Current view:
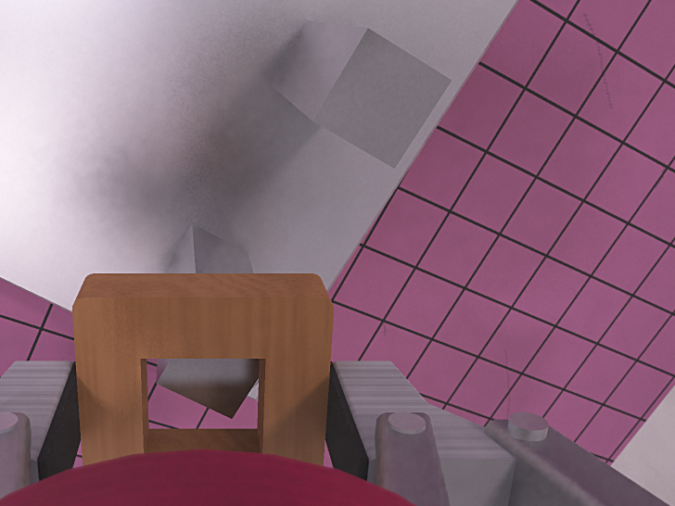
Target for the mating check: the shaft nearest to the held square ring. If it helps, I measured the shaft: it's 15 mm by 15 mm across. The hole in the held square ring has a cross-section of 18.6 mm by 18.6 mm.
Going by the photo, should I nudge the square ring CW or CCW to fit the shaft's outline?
Nudge it 29° CW.

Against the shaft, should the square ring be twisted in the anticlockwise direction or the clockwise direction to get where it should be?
clockwise

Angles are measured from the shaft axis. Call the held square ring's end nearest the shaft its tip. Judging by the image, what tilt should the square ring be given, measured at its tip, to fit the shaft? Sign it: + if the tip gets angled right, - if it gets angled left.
-2°

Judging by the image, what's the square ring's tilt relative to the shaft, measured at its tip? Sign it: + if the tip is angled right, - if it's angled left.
2°

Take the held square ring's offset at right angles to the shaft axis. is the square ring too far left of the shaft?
yes

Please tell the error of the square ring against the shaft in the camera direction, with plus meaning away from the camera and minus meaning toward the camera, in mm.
+0.8 mm

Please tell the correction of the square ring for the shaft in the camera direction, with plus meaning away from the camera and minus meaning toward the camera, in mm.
-0.8 mm
